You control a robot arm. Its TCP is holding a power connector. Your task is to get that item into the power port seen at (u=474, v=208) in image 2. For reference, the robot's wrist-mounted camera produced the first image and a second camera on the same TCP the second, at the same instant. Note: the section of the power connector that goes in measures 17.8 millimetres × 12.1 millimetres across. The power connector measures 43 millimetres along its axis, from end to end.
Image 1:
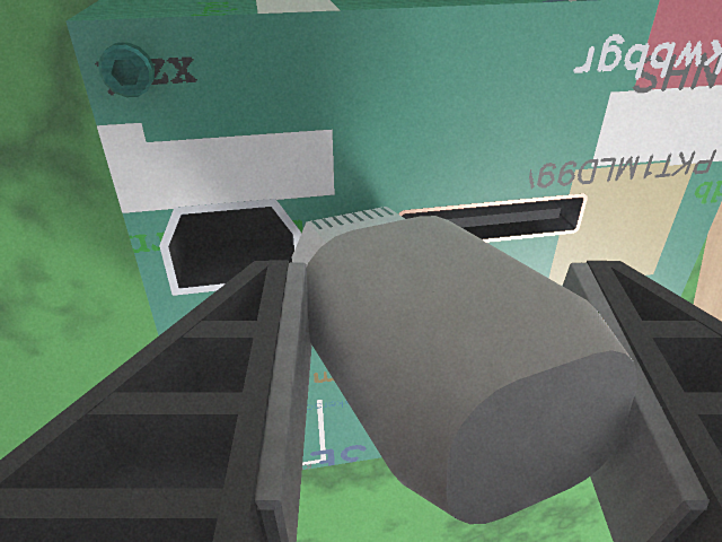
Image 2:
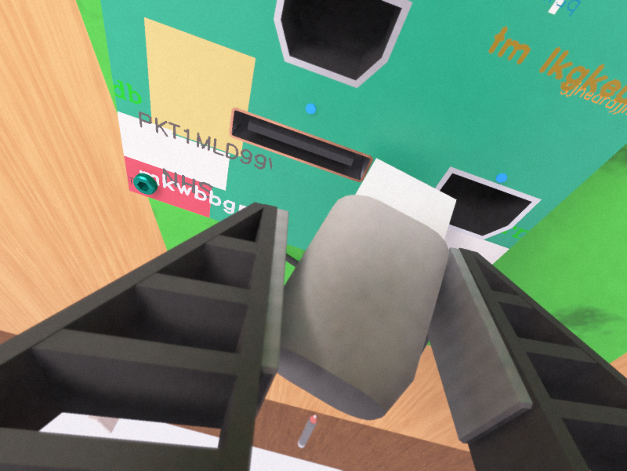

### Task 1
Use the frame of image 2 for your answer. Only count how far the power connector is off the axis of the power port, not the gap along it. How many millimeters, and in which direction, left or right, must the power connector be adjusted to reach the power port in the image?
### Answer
14 mm, right
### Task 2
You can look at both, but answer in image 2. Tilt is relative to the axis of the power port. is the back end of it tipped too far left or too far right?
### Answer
left
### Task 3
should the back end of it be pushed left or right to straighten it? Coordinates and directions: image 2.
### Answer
right
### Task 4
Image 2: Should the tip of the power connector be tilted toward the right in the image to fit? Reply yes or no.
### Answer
no
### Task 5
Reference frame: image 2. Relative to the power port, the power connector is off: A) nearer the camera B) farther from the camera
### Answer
A
